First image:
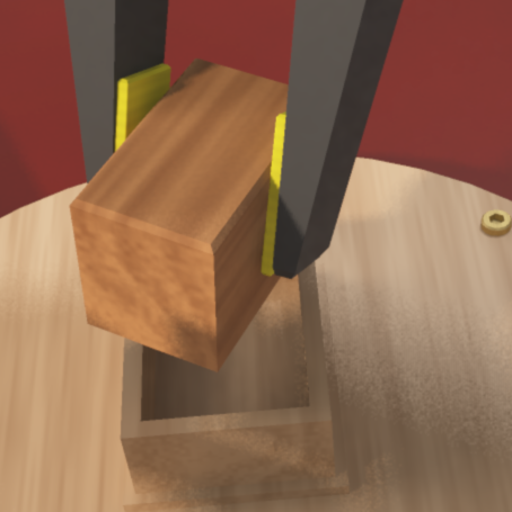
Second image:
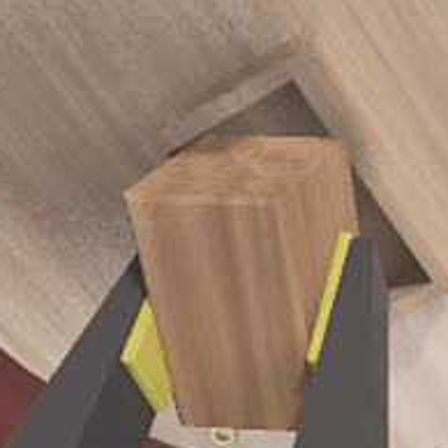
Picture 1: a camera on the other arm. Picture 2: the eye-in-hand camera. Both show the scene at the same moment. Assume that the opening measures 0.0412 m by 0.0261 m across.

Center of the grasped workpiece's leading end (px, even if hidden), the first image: (208, 272)
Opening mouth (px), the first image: (221, 317)
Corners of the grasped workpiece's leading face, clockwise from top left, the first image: (202, 186), (313, 222), (215, 370), (95, 325)
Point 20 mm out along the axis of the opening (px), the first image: (207, 226)
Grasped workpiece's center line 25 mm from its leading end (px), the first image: (203, 148)
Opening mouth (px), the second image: (303, 219)
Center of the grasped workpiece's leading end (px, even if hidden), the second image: (296, 245)
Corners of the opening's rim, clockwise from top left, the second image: (166, 153), (292, 79), (433, 282), (313, 344)
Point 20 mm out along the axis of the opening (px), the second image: (265, 269)
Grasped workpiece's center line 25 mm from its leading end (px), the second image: (228, 319)
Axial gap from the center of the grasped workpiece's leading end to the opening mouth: 9.3 mm
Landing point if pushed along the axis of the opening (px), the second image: (313, 223)
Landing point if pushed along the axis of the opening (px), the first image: (215, 312)
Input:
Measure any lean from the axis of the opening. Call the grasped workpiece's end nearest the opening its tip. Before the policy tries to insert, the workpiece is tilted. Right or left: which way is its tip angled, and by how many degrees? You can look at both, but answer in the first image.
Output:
Left, 5 degrees
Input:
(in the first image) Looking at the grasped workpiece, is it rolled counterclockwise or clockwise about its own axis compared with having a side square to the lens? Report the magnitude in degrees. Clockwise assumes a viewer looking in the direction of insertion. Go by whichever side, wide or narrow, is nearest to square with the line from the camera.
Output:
Clockwise, 29 deg
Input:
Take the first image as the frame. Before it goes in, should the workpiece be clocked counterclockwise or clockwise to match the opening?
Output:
counterclockwise
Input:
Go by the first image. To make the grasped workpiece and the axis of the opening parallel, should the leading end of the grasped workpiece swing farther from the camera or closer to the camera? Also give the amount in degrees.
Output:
Closer, 2 deg
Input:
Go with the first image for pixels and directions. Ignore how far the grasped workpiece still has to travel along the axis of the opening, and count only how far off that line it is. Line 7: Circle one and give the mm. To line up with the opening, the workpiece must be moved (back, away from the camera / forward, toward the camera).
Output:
Forward, toward the camera, 1.3 mm
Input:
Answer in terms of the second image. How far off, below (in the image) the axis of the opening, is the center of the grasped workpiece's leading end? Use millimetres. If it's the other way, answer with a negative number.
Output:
0.6
